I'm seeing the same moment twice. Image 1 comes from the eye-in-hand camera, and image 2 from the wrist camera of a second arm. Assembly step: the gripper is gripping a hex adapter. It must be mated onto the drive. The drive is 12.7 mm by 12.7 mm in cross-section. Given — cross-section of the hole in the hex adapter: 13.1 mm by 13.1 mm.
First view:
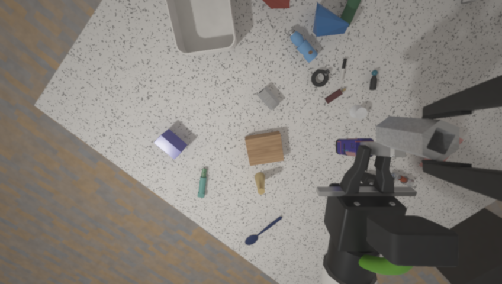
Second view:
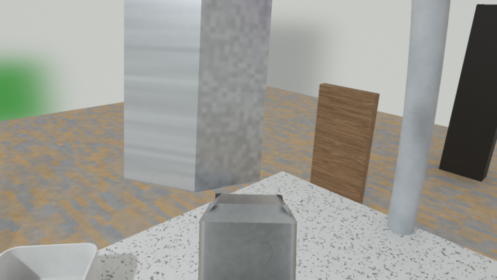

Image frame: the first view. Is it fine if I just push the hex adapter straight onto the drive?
Not yet. Tilt the hex adapter's back end 10° up in the image and 2° towards the camera, pivoting on its leading end. Twist it 21° counterclockwise, as seen from its back end. Move the hex adapter 14 mm down in the image and 10 mm away from the camera. Then slide it straight on.
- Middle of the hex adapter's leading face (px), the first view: (389, 132)
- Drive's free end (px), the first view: (400, 149)
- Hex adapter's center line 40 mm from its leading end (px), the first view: (436, 140)
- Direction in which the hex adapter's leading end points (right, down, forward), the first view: [-0.04, -0.17, 0.98]
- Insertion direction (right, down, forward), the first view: [0.00, 0.00, 1.00]
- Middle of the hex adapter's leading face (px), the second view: (193, 170)
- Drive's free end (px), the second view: (248, 198)
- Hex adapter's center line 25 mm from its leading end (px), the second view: (198, 28)
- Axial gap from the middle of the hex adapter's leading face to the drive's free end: 3 mm
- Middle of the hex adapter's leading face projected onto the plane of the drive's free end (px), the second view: (193, 185)
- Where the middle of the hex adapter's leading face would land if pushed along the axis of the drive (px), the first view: (387, 132)
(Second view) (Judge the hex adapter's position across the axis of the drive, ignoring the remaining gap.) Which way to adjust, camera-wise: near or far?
Near.
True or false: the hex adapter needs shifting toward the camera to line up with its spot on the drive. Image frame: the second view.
True
